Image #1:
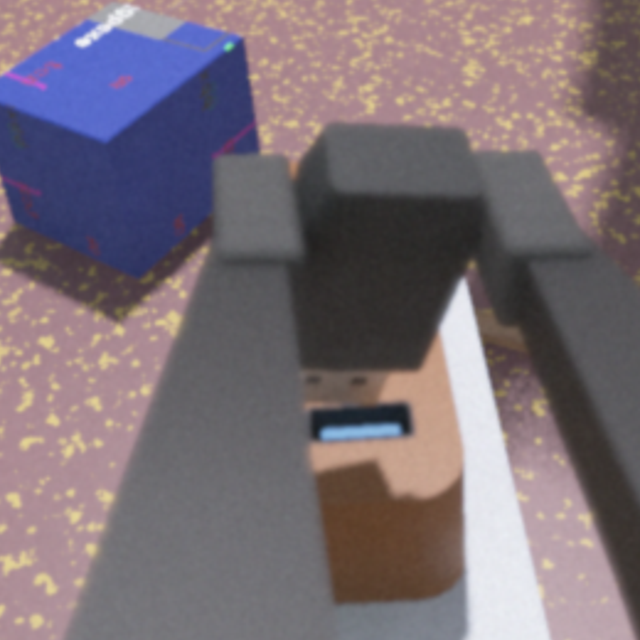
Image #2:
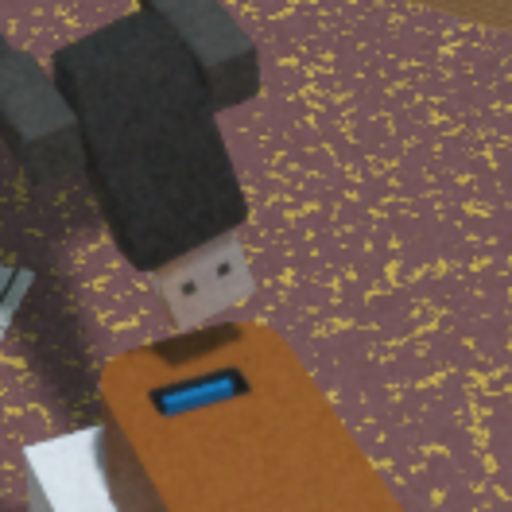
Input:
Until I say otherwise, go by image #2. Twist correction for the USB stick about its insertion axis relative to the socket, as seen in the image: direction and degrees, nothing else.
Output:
clockwise 3.2°

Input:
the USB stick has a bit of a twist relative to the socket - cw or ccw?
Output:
ccw

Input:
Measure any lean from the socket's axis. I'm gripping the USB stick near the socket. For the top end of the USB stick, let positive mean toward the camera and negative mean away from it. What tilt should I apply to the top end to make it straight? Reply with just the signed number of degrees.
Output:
7.3

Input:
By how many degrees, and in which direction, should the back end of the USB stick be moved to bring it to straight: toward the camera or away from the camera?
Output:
7.3°, toward the camera

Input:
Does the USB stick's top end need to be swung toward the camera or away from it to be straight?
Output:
The top end needs to be swung toward the camera.

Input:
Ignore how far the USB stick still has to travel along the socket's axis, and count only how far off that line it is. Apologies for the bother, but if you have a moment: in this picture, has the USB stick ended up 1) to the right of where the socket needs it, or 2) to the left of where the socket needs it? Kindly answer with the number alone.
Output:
1

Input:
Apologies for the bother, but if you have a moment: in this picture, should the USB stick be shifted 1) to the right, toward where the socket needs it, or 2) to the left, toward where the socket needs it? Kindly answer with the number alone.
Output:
2

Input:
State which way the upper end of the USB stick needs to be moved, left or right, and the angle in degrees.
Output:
Right, 17.4 degrees

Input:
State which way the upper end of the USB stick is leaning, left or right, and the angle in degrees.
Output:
Left, 17.4 degrees

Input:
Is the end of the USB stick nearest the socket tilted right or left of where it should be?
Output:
right

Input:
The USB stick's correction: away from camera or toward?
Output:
Toward the camera.
